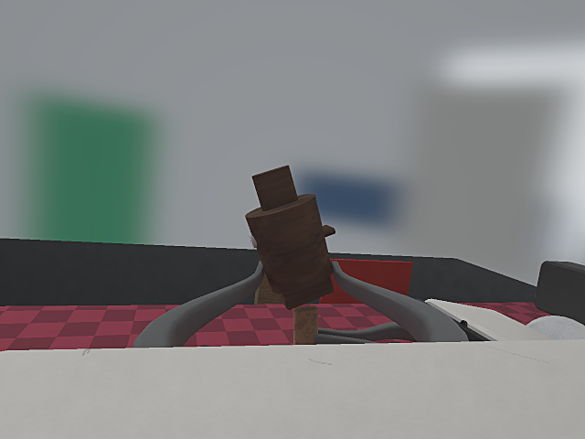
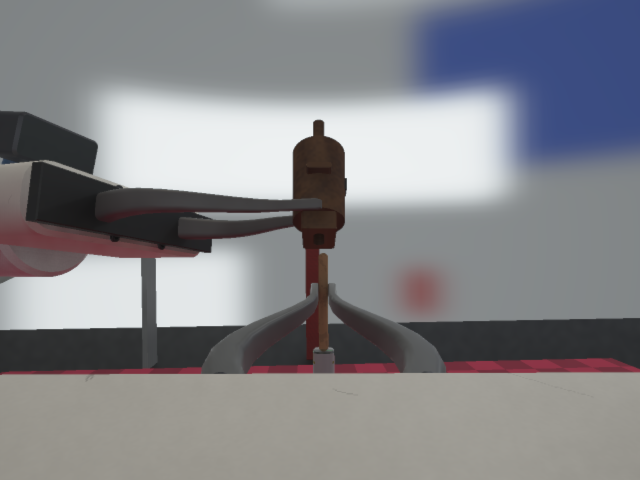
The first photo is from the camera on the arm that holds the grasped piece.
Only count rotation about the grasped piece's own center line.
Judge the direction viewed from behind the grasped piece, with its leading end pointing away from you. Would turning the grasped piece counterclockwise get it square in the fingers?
No
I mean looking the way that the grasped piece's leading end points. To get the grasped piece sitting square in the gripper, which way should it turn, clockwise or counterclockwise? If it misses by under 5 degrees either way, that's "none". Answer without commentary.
Clockwise
